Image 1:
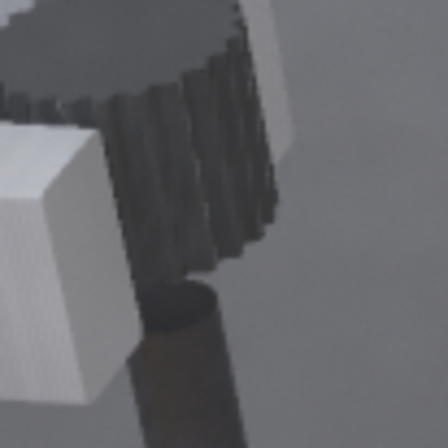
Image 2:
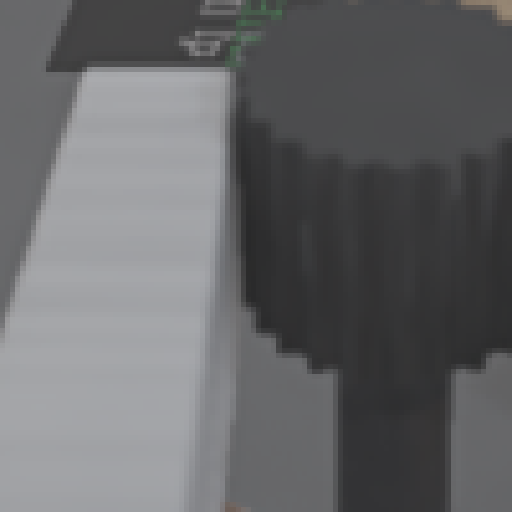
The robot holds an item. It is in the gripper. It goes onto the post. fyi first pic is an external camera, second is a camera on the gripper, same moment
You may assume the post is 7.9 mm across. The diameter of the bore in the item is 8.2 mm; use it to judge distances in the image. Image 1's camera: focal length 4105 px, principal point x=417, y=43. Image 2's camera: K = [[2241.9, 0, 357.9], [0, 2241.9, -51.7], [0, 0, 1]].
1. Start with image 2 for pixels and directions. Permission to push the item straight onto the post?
Yes. It's lined up and straight, so guide it straight on.

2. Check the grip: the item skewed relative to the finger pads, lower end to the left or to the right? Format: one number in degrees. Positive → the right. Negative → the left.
0.0

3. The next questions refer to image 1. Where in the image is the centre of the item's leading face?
x=149, y=222

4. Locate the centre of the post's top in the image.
x=167, y=306

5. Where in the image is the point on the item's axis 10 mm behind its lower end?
x=126, y=109

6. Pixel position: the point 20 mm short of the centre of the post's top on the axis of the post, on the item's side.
x=120, y=81

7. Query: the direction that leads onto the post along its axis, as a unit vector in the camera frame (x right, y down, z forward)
[0.15, 0.87, 0.47]

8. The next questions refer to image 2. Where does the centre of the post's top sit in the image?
x=393, y=373

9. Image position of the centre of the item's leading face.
x=394, y=283

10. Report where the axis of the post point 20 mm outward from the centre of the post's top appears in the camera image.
x=395, y=125

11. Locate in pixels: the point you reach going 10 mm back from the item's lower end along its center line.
x=395, y=157

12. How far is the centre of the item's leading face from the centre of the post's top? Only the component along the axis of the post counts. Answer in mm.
7.6 mm

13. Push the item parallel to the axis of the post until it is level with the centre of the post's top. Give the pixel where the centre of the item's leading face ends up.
x=393, y=373

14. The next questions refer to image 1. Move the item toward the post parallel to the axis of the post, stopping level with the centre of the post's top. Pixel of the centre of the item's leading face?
x=167, y=306
